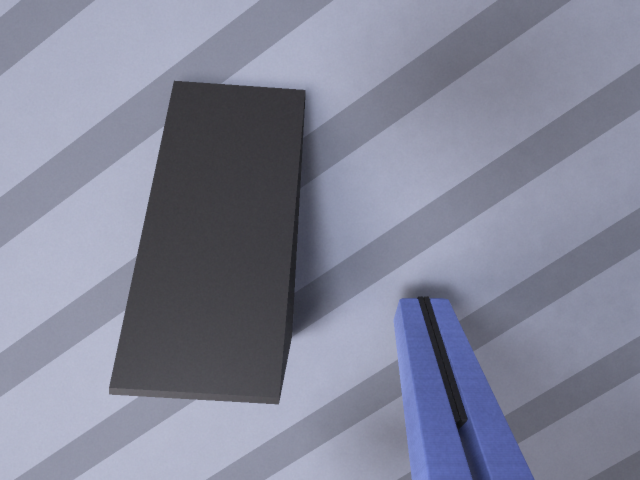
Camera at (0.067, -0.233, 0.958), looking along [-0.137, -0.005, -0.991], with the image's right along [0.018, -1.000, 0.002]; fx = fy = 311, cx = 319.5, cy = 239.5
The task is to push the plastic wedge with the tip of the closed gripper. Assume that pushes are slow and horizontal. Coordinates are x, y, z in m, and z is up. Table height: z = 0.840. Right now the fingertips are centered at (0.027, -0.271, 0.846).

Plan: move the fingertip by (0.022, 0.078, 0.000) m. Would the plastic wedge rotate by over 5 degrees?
No.
